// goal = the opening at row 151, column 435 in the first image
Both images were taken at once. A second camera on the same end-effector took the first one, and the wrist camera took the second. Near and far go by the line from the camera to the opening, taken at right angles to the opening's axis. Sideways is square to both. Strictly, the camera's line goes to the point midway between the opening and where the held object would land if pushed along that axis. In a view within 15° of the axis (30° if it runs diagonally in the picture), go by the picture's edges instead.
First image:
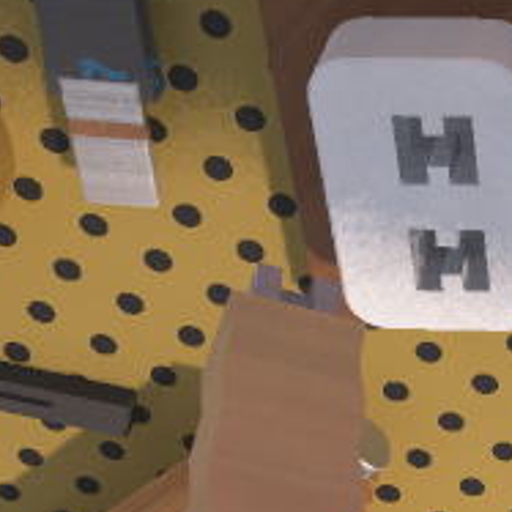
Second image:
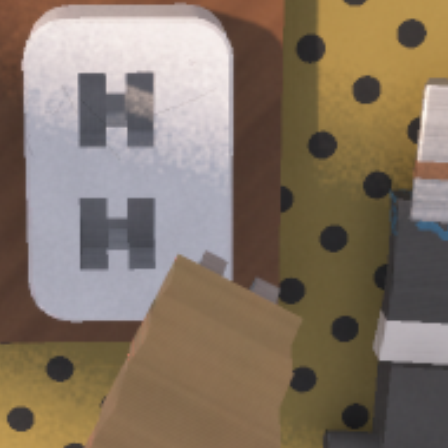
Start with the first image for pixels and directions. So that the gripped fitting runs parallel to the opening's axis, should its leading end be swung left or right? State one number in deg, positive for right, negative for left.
10
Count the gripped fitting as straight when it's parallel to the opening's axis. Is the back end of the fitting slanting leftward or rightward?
It slants rightward.
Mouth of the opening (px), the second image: (117, 233)
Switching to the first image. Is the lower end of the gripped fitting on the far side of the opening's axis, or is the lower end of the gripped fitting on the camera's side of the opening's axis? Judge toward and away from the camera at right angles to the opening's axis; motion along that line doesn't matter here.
Far side
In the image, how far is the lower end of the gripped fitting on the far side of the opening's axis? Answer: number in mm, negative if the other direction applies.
7
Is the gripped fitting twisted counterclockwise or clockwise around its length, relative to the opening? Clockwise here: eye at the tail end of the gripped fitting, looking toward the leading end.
Clockwise
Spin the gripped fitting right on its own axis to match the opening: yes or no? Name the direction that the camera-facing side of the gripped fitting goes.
No
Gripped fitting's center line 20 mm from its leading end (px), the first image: (278, 412)
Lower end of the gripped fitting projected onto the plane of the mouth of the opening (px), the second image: (207, 217)
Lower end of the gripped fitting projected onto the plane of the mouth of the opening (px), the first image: (344, 163)
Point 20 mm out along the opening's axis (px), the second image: (117, 286)
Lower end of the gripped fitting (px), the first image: (287, 302)
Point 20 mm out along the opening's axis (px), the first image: (407, 237)
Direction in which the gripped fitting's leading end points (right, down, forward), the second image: [0.20, -0.23, 0.95]
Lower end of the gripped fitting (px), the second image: (224, 301)
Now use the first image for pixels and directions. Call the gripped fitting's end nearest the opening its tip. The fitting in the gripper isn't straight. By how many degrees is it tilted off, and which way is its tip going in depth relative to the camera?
5°, tip away from the camera
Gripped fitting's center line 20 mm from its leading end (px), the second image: (200, 376)
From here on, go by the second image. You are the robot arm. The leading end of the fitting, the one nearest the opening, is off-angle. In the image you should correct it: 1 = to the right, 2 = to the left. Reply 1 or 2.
2
